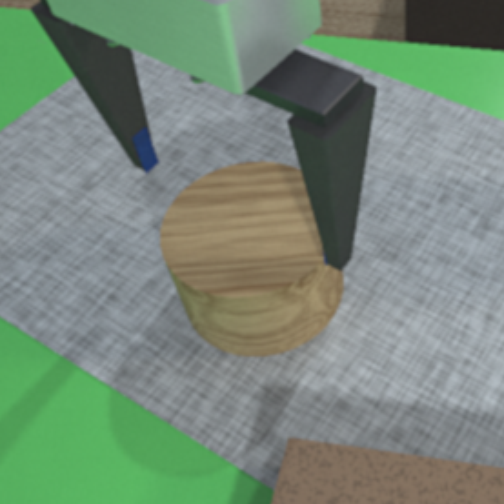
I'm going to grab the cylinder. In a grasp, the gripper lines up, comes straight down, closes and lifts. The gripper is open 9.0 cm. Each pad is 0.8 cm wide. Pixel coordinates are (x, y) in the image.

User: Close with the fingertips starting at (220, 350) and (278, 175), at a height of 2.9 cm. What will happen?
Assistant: It's held firmly, and lifts cleanly.
